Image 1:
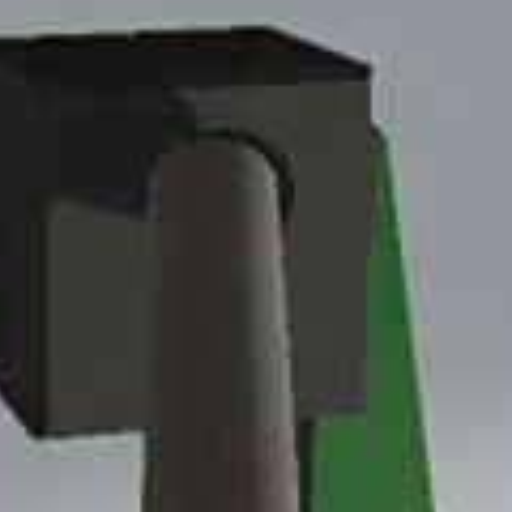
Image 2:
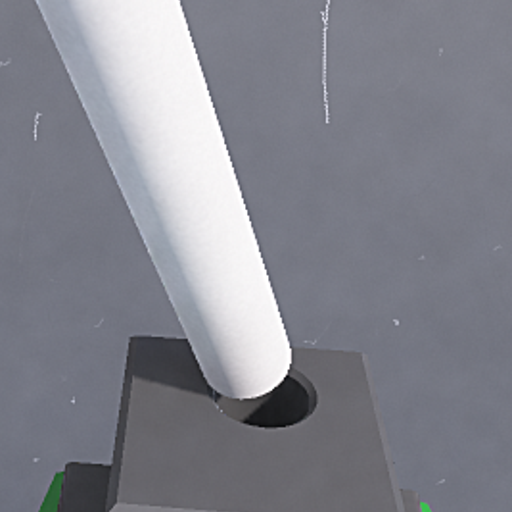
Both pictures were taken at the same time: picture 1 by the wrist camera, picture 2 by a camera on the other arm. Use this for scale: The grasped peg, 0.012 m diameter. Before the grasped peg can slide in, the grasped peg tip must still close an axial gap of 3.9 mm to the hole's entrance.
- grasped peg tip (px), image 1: (212, 190)
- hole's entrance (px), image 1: (222, 197)
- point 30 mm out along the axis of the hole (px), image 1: (344, 274)
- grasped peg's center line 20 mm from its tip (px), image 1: (215, 318)
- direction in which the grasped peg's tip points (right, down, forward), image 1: [0.09, -0.51, 0.86]
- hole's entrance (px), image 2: (262, 391)
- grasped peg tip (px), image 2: (246, 358)
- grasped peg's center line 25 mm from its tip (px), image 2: (200, 240)
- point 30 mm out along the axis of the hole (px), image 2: (285, 188)
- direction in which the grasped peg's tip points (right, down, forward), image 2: [0.29, 0.67, 0.68]
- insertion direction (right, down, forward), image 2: [-0.03, 0.90, 0.43]
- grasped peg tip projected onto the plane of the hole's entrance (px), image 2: (243, 382)
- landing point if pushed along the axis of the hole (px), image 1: (199, 181)
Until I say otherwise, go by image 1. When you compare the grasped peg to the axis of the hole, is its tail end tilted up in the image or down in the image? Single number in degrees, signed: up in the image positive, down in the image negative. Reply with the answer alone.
-20.9
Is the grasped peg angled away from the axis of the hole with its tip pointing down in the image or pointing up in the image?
up
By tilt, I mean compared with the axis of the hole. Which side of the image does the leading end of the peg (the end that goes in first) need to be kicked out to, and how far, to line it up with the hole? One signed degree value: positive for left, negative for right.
16.8°
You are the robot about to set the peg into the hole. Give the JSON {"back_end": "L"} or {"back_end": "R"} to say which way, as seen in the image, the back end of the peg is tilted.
{"back_end": "L"}
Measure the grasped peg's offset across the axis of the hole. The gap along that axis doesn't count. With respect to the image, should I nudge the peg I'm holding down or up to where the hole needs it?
down
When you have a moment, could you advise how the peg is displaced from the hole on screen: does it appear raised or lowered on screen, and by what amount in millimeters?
Raised, 1.6 mm
